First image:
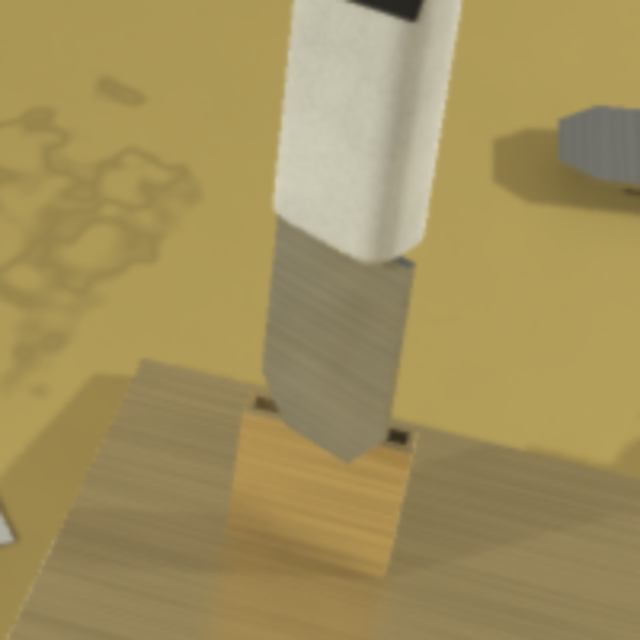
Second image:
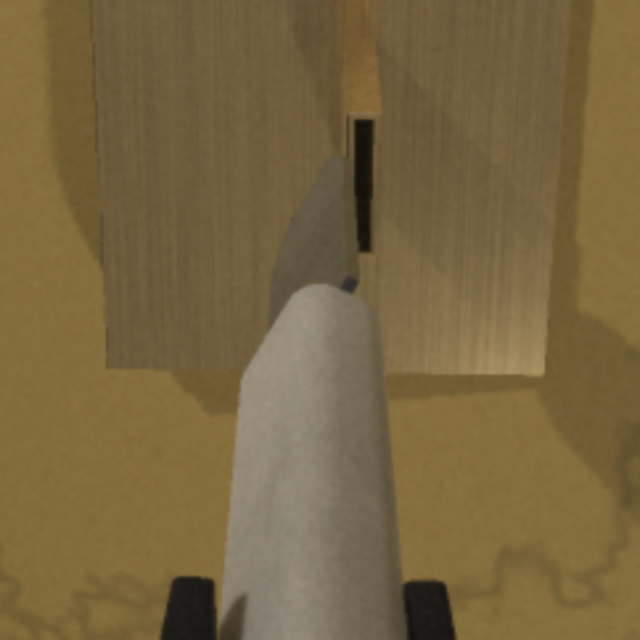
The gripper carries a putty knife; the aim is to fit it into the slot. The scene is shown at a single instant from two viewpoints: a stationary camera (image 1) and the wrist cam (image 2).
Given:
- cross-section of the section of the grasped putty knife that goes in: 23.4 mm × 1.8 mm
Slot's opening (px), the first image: (330, 420)
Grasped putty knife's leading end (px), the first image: (318, 443)
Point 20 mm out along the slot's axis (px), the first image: (349, 320)
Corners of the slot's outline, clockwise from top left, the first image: (257, 395), (409, 433), (406, 445), (252, 407)
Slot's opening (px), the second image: (363, 187)
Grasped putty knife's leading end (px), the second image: (311, 190)
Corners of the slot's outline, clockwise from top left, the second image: (354, 119), (374, 119), (370, 252), (352, 252)
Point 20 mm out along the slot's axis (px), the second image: (367, 261)
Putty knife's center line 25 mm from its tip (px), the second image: (311, 281)
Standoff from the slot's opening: 2.0 mm
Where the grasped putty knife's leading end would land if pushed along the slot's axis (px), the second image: (311, 183)
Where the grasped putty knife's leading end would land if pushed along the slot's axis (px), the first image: (316, 452)
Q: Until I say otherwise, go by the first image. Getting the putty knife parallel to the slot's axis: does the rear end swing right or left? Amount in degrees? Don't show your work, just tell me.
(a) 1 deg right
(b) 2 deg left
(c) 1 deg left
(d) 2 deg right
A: d
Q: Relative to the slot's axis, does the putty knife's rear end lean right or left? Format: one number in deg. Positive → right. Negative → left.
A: -2
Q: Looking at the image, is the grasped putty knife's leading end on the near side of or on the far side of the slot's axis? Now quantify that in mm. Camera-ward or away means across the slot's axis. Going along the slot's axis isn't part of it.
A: 8.4 mm to the near side
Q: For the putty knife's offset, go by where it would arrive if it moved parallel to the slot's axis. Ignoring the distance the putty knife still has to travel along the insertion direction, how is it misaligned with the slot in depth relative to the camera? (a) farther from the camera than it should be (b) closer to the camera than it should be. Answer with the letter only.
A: b
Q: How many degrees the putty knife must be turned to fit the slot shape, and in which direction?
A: 28° counterclockwise
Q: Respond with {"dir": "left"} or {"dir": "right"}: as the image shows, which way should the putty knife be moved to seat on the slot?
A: {"dir": "right"}
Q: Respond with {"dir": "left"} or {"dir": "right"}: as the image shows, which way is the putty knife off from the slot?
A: {"dir": "left"}
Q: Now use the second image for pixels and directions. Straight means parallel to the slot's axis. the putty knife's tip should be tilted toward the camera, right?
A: yes
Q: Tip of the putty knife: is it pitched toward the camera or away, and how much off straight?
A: Away, 2°
